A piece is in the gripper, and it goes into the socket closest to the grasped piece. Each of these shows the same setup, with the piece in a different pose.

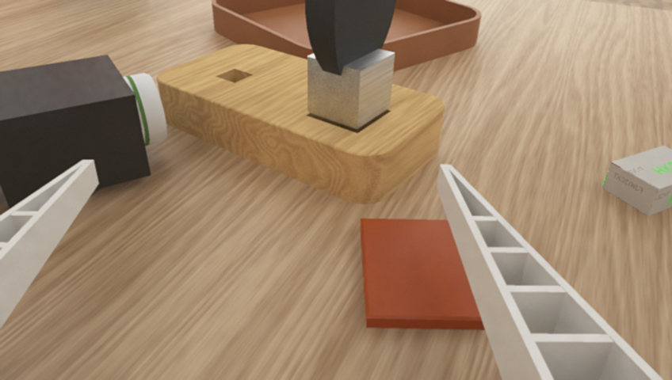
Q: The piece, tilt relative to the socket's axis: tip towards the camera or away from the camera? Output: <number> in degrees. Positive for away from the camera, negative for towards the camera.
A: 0

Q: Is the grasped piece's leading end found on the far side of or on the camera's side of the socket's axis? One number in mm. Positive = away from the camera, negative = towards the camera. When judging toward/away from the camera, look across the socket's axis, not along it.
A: 0.0

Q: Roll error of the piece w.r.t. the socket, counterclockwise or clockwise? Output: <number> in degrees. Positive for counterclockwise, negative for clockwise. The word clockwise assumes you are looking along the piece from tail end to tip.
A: 0

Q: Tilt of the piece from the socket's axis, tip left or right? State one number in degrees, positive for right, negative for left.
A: 0

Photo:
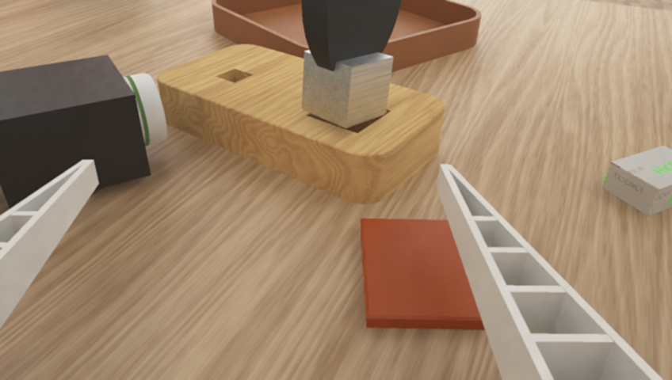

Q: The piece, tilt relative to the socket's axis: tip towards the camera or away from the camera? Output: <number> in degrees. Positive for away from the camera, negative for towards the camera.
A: -5

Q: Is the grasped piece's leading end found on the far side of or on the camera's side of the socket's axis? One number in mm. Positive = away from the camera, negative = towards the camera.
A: -2.6

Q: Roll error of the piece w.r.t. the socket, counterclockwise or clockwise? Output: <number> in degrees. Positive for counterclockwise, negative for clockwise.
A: -7

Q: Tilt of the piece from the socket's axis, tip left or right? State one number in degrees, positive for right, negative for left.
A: -3

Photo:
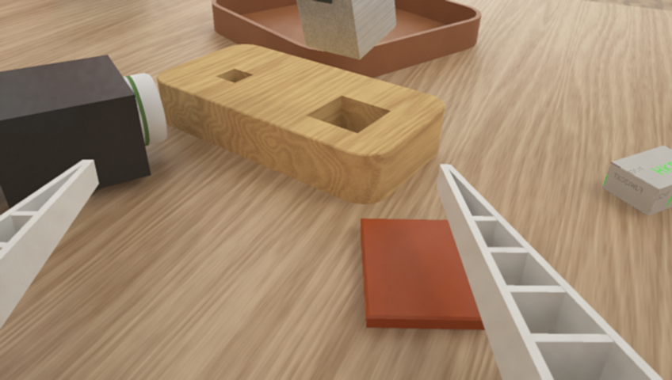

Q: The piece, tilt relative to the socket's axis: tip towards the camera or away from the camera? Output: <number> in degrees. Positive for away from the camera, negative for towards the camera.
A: 12

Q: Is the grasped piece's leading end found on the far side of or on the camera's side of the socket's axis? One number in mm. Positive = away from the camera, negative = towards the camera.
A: -2.9

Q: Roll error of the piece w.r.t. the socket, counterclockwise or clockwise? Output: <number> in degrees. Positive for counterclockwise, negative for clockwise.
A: -1

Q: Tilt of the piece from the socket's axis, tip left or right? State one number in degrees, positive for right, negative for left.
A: 10

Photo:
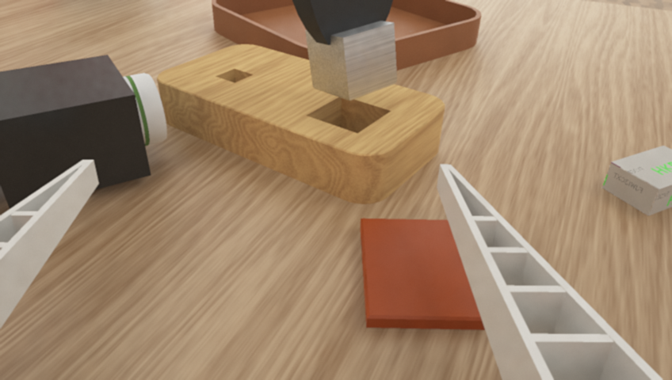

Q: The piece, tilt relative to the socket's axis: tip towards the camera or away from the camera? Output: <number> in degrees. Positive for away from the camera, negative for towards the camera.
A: -5

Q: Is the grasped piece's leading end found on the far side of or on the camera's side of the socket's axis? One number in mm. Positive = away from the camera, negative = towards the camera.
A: 2.1

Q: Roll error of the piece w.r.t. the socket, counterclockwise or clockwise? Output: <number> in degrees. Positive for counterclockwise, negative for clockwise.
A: -17

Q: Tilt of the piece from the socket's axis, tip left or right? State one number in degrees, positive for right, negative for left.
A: 8

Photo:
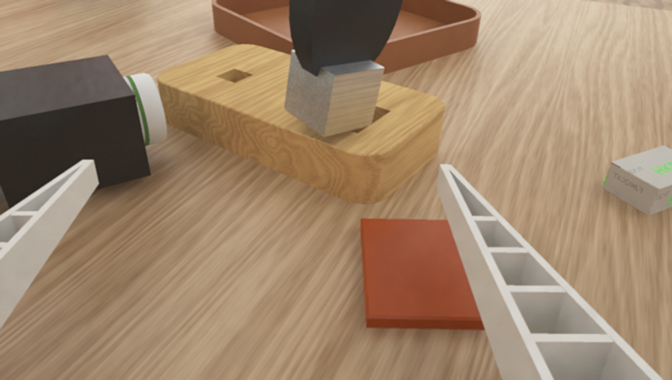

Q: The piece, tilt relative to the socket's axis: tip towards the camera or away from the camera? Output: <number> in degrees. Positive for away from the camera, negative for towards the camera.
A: -1

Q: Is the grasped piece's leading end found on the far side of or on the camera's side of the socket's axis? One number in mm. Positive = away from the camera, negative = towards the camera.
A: -11.4

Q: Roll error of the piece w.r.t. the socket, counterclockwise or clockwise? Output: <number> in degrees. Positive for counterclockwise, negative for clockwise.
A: -13

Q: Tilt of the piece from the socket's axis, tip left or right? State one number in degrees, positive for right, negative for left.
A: -8

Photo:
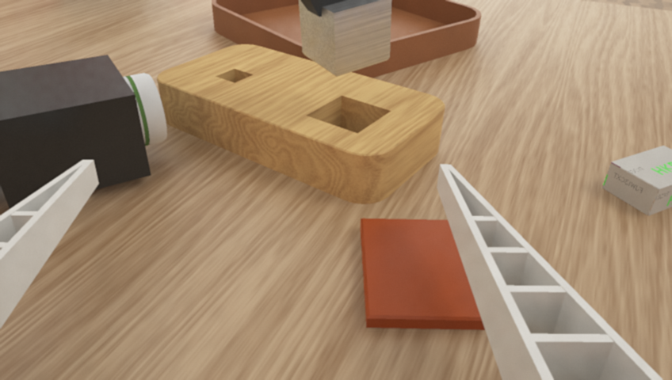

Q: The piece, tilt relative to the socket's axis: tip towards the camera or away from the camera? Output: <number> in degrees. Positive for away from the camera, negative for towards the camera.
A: 5

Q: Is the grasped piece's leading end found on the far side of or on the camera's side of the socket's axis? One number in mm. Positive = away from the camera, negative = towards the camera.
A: 0.1

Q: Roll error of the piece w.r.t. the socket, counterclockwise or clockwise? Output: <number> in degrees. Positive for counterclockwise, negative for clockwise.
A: -21

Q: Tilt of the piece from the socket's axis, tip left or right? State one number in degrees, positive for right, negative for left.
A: 3

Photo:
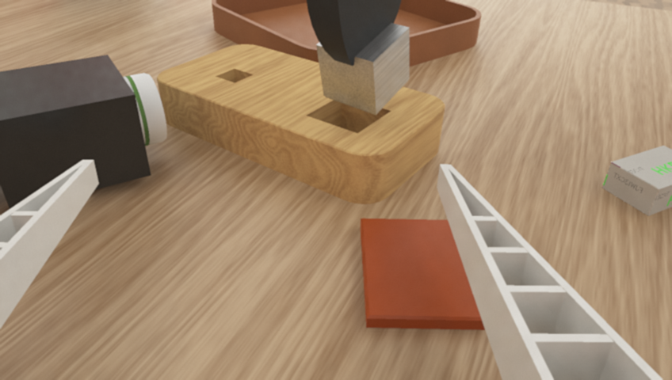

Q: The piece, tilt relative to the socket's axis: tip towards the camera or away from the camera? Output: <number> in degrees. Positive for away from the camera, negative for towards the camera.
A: 14

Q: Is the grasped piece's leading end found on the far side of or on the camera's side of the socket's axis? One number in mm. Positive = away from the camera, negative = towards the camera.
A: -2.3

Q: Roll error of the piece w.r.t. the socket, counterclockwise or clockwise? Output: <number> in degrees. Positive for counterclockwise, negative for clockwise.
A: 0

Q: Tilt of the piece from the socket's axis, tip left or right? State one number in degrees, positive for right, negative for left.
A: 6

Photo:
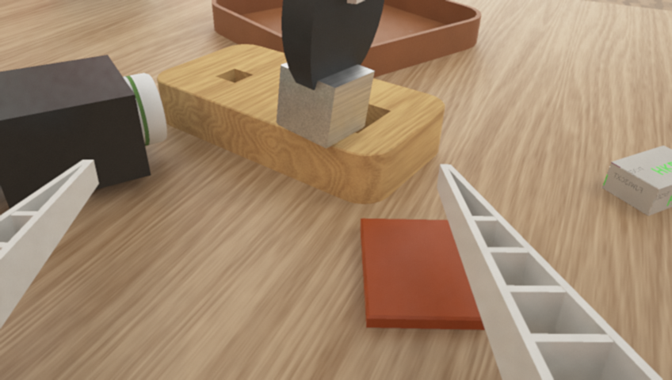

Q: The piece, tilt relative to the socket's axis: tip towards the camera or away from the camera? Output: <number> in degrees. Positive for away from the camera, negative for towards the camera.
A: 0

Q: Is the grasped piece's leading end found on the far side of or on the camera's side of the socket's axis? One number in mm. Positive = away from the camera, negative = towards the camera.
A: -14.0

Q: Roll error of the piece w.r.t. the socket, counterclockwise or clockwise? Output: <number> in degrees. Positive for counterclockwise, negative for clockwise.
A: -1

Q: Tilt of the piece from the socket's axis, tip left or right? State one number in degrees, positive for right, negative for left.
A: -6
